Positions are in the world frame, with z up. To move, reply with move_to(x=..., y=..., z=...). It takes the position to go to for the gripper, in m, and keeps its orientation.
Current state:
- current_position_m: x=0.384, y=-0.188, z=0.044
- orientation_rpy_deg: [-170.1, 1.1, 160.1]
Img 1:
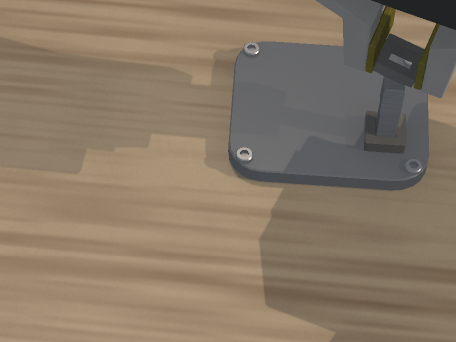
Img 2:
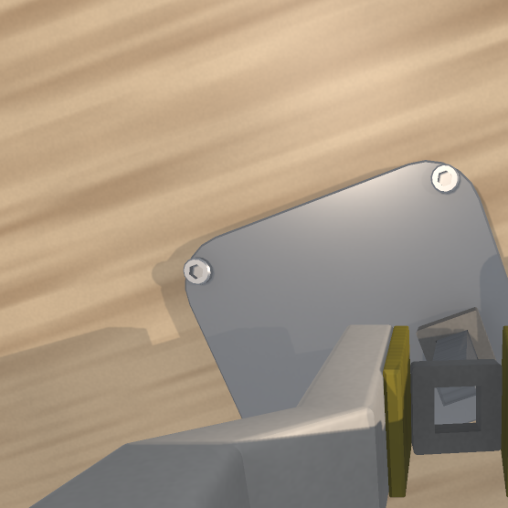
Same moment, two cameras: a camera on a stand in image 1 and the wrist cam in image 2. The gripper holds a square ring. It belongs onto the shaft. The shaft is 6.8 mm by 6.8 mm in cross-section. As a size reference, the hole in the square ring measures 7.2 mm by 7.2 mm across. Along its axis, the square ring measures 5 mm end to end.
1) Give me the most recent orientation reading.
[-170.1, 1.1, 160.1]
